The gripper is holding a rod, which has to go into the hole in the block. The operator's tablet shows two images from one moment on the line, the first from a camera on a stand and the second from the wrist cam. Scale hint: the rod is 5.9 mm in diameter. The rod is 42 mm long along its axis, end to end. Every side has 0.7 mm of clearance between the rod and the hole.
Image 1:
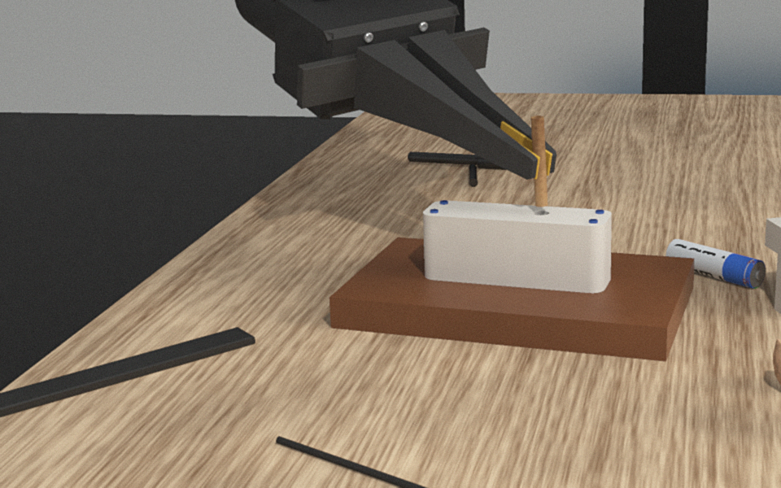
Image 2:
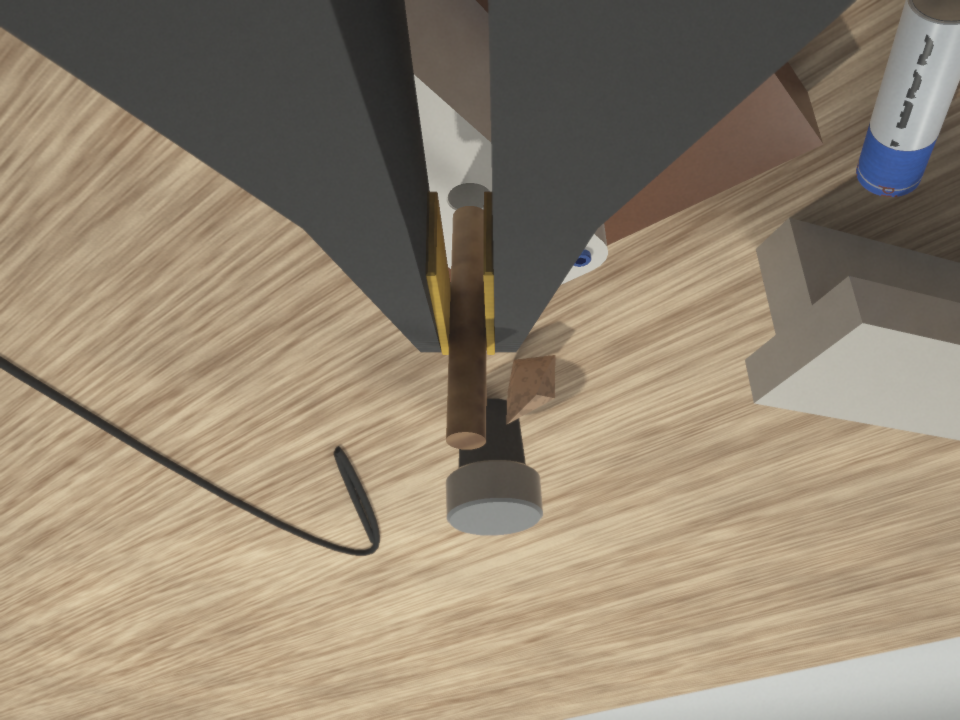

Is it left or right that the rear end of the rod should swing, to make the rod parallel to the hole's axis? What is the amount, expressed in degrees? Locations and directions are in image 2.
3.0° right
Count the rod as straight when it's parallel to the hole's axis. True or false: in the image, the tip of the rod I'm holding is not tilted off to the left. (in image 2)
True
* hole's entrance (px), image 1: (541, 212)
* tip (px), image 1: (541, 205)
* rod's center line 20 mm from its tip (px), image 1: (539, 163)
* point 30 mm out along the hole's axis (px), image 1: (540, 149)
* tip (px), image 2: (470, 217)
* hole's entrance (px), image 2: (469, 198)
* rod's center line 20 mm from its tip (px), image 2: (468, 316)
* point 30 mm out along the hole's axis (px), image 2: (476, 348)
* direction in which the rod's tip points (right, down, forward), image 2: [0.01, -0.86, 0.51]
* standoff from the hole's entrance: 3.9 mm
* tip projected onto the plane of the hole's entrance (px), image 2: (469, 199)
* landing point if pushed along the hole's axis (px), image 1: (541, 213)
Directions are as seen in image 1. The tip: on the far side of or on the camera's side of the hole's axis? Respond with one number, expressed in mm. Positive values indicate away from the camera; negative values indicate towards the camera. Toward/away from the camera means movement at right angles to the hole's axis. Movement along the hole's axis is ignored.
-0.2
